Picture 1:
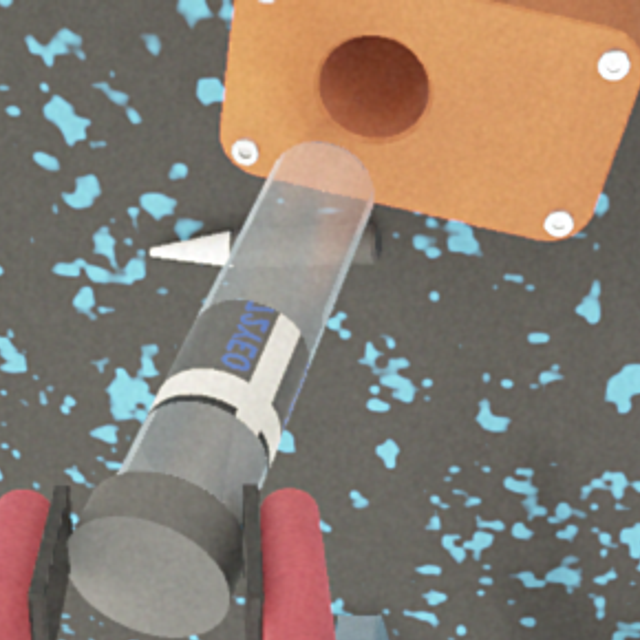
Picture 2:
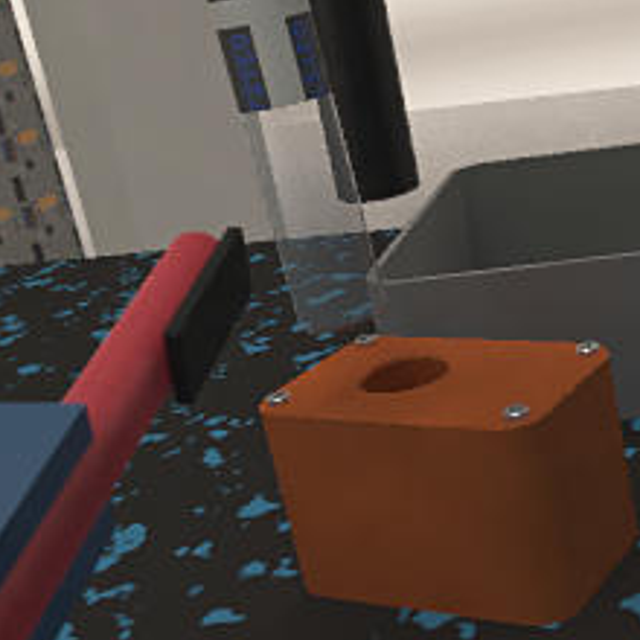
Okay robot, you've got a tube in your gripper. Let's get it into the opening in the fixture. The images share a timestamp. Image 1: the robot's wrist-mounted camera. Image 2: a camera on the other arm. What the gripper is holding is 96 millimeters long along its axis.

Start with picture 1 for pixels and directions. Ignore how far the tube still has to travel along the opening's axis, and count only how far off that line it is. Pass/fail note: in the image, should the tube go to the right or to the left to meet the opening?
To the right
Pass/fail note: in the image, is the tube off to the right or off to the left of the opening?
Off to the left
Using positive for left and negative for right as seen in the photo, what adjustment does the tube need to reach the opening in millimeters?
-3 mm
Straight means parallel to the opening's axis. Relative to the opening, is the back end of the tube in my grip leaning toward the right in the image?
No
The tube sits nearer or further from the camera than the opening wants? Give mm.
Further, 11 mm.
